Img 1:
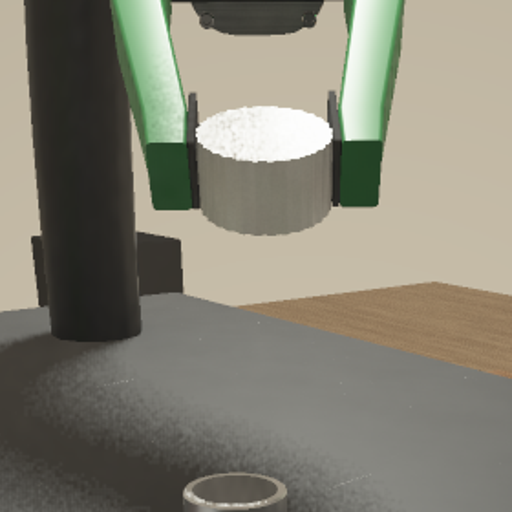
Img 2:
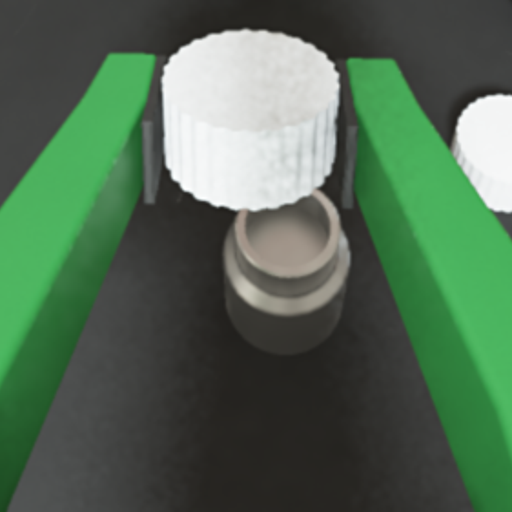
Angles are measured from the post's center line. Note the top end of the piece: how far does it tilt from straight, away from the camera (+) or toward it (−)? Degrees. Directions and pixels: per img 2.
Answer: 20°

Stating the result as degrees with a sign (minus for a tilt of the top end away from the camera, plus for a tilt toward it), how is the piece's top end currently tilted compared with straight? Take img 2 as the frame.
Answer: -20°

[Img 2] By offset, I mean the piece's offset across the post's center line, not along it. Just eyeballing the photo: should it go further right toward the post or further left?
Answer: It should go further right.

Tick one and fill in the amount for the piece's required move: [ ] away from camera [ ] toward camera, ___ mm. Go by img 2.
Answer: Away from camera, 19.0 mm

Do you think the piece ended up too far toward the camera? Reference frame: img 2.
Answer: Yes
